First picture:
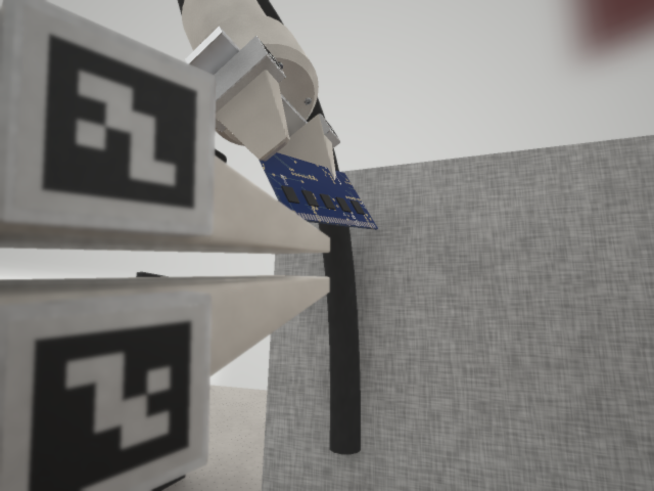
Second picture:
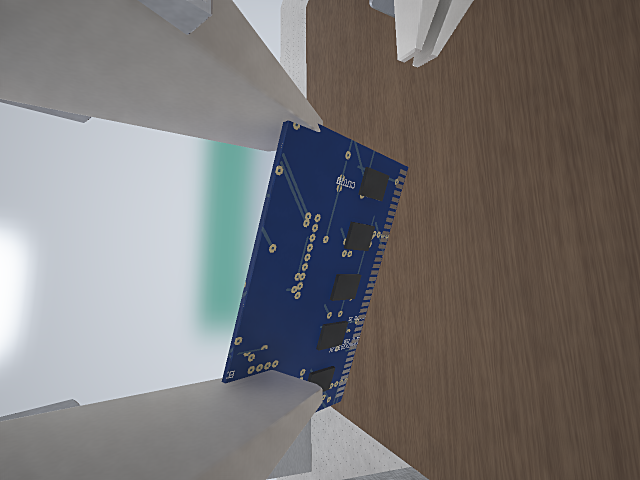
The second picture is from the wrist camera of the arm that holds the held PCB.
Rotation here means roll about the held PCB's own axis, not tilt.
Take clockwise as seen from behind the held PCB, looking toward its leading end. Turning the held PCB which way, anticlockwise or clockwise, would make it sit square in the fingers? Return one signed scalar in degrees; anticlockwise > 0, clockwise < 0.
18
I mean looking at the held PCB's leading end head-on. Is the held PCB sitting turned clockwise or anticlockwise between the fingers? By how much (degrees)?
18° anticlockwise
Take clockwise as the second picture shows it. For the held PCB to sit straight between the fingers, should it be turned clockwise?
No
